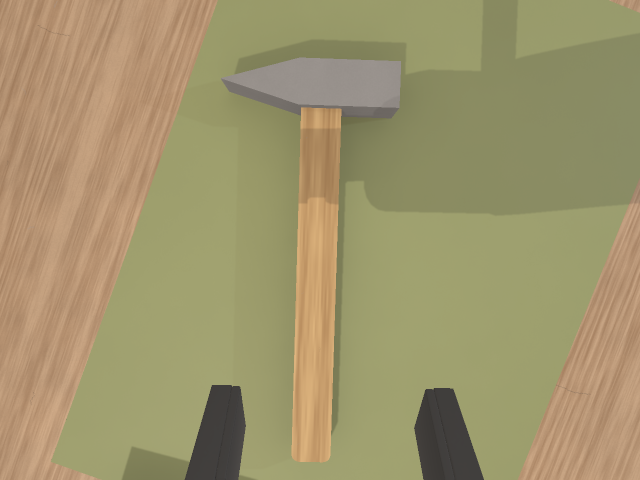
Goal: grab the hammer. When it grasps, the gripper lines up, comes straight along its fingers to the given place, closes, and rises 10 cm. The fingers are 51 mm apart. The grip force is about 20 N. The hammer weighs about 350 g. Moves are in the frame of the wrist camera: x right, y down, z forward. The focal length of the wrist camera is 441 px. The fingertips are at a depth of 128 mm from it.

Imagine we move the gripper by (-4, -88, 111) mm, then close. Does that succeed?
Yes.

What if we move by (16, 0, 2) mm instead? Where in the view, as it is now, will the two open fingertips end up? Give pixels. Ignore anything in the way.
(300, 403) and (473, 406)

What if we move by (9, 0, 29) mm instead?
(281, 375) and (425, 377)

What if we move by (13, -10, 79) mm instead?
(300, 321) and (408, 323)

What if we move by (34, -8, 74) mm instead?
(346, 327) and (457, 328)

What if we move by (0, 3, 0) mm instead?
(243, 416) and (419, 418)

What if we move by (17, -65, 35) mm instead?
(305, 192) and (443, 195)

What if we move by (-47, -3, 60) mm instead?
(156, 345) and (276, 347)
